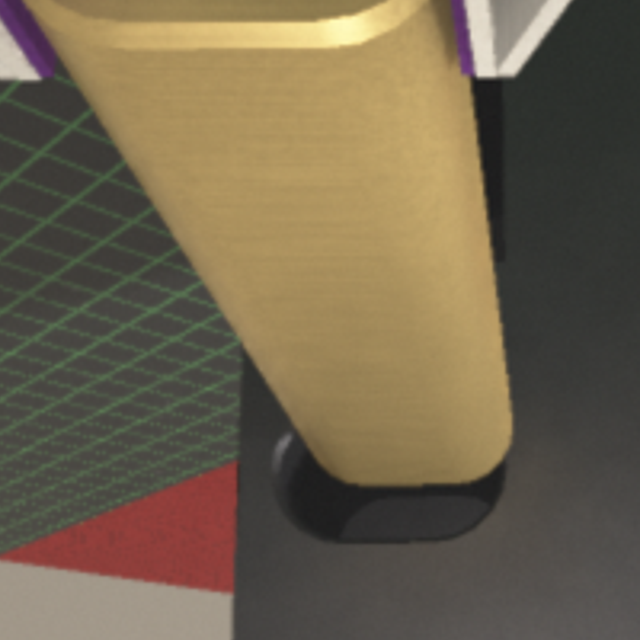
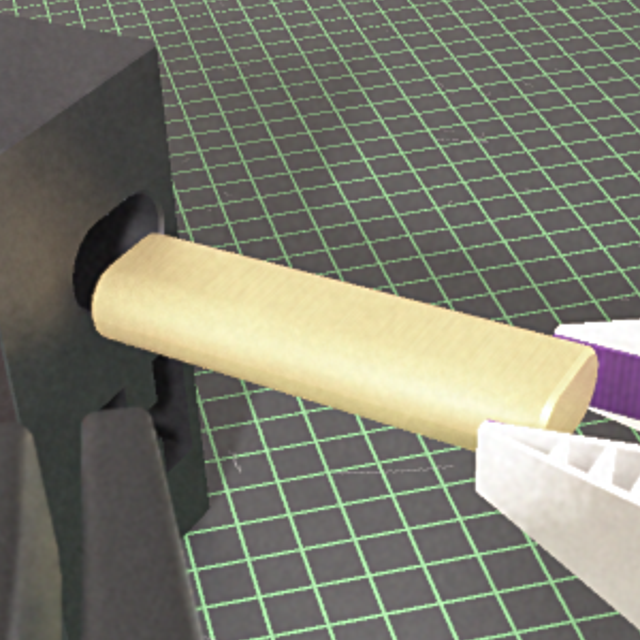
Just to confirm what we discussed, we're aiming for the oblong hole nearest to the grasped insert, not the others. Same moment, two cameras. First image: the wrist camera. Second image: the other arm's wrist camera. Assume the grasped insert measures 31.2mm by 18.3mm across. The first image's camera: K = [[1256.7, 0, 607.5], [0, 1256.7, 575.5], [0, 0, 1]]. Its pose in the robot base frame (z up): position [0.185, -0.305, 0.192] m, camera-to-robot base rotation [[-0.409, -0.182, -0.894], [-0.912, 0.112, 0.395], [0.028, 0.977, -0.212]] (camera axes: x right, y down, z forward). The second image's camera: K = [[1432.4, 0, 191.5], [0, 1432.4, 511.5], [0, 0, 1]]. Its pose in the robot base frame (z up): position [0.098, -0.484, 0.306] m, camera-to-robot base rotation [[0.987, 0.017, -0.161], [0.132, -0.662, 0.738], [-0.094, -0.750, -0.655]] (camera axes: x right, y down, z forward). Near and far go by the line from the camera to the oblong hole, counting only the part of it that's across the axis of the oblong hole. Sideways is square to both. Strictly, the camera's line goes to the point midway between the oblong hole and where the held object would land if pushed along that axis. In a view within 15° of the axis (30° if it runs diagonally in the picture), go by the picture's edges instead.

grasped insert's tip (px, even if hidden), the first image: (411, 429)
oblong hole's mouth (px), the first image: (389, 469)
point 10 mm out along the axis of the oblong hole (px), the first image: (380, 450)
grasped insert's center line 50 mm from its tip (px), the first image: (359, 287)
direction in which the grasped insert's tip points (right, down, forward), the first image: [-0.03, 0.21, 0.98]
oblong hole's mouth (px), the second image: (120, 252)
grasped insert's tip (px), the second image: (128, 284)
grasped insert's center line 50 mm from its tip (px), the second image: (313, 336)
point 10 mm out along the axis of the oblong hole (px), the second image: (155, 262)
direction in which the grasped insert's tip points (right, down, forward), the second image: [-0.83, -0.31, 0.47]
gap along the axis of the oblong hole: 4.5 mm
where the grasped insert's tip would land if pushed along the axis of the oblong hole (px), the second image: (113, 279)
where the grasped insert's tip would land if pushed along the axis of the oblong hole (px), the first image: (414, 438)

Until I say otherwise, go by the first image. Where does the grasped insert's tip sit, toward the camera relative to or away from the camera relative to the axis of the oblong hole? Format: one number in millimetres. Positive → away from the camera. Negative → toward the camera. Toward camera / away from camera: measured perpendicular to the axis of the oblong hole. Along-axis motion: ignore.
3.2

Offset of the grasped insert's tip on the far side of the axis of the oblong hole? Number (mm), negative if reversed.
3.2
